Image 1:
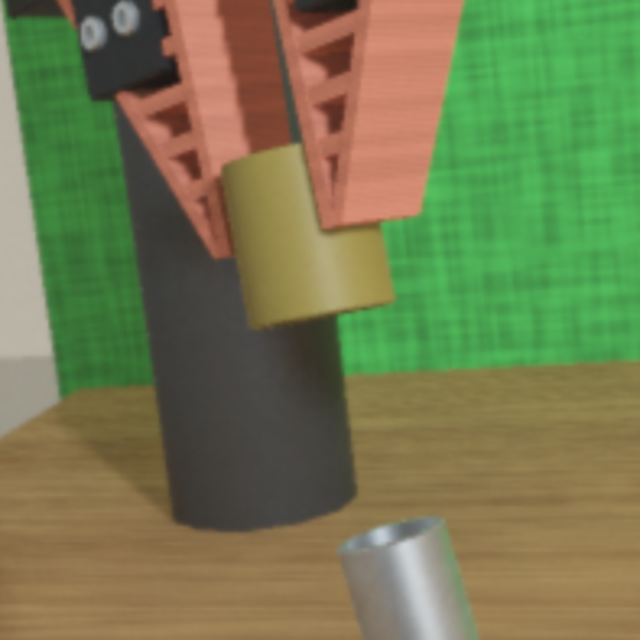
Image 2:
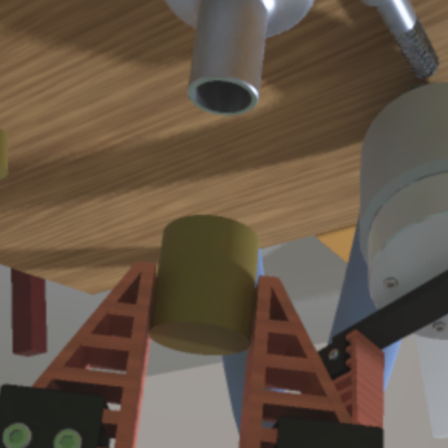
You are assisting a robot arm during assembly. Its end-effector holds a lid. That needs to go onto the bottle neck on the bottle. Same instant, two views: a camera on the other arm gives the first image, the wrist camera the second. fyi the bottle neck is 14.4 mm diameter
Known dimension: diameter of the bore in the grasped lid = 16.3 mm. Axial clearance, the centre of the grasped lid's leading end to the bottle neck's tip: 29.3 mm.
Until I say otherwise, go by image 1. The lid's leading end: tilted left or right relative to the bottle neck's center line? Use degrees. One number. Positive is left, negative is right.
6
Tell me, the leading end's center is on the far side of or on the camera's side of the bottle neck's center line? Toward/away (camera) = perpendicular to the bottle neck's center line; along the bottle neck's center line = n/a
camera's side
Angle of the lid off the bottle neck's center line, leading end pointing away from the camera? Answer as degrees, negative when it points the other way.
-4
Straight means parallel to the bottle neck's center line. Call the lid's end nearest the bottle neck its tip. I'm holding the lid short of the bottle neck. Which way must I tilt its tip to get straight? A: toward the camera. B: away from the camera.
B
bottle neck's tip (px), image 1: (390, 533)
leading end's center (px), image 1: (322, 316)
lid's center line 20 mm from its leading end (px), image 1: (293, 161)
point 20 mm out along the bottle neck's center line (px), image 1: (346, 384)
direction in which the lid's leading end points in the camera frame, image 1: [0.18, 0.98, -0.01]
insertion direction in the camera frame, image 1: [0.29, 0.96, 0.06]
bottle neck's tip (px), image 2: (222, 97)
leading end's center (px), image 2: (211, 237)
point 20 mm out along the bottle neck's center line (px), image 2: (211, 189)
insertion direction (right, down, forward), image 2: [0.12, -0.97, 0.22]
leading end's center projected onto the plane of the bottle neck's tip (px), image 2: (227, 102)
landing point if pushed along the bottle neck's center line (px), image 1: (387, 537)
